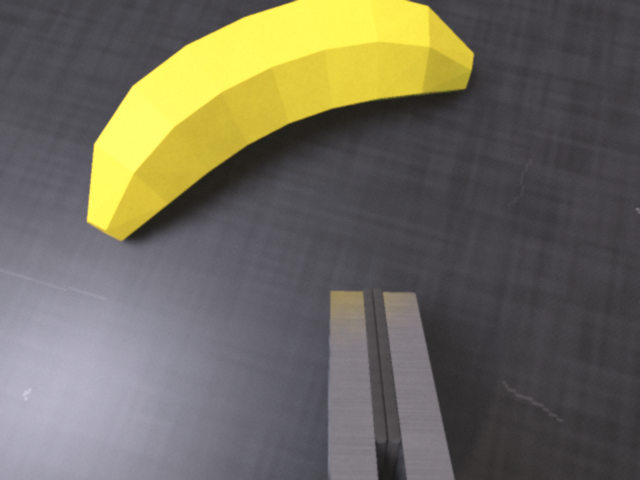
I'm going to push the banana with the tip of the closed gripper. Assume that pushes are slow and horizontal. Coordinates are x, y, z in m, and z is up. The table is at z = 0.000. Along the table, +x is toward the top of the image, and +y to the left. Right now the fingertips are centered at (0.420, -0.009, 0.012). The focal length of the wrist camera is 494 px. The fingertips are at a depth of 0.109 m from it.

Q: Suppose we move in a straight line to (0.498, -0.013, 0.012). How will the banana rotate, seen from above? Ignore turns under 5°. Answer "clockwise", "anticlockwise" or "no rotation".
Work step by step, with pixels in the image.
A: The push goes from (369, 315) to (375, 21).
In the image, it goes mostly up.
The center of mass is at (270, 90).
The push's line passes right of the center of mass.
Pushing up, right of the center of mass, turns it counterclockwise.
Answer: anticlockwise

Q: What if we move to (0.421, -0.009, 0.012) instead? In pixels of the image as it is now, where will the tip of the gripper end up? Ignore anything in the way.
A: (369, 310)

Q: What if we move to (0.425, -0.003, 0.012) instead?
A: (342, 290)

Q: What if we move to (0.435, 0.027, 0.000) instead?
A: (221, 262)

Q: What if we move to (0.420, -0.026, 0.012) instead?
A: (446, 315)
